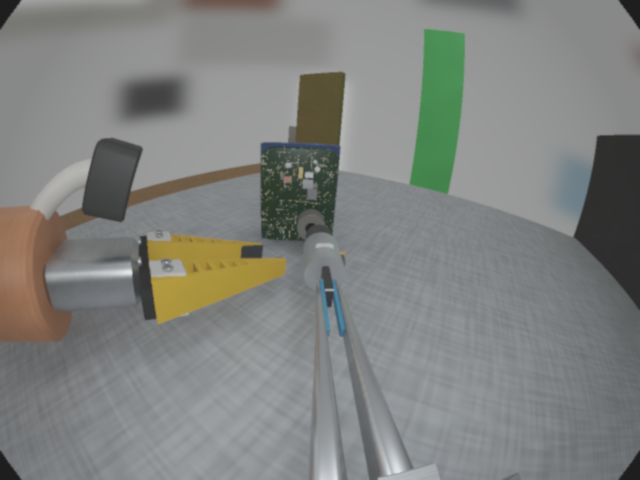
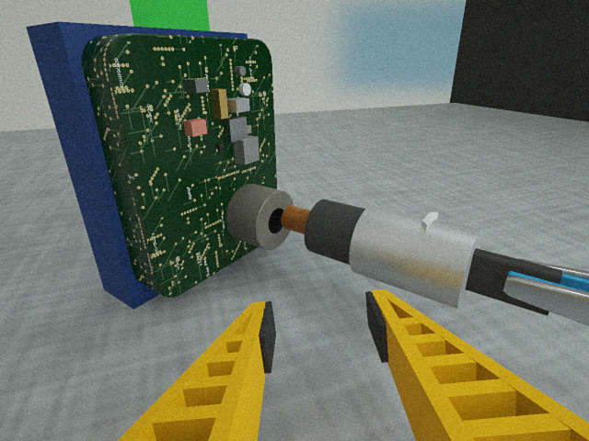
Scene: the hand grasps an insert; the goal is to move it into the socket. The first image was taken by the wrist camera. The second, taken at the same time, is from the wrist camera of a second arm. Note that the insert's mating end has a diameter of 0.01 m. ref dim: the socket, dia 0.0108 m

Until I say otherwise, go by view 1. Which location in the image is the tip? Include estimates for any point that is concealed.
[317, 229]
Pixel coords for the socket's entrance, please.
[311, 228]
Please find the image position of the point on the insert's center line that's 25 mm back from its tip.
[319, 242]
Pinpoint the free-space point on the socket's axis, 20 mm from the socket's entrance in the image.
[312, 238]
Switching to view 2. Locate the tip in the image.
[288, 216]
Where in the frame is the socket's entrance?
[276, 220]
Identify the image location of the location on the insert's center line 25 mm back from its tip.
[341, 232]
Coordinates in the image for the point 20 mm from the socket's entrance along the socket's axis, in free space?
[318, 233]
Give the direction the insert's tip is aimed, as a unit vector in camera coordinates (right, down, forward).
[-0.81, -0.23, 0.54]
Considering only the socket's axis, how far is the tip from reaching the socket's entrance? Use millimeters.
1.8 mm
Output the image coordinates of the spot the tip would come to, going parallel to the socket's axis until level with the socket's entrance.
[284, 215]
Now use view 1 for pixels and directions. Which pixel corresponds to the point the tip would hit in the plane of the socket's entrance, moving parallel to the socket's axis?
[317, 228]
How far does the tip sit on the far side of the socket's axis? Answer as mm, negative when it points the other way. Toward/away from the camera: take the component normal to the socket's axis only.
+0.7
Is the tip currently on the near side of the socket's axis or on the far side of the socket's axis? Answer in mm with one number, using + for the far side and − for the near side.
+0.7
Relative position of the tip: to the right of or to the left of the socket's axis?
right
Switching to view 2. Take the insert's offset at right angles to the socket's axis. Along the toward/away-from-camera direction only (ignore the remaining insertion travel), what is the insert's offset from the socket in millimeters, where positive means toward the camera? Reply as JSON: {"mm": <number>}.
{"mm": -4.3}
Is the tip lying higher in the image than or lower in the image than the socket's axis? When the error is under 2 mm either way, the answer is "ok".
higher
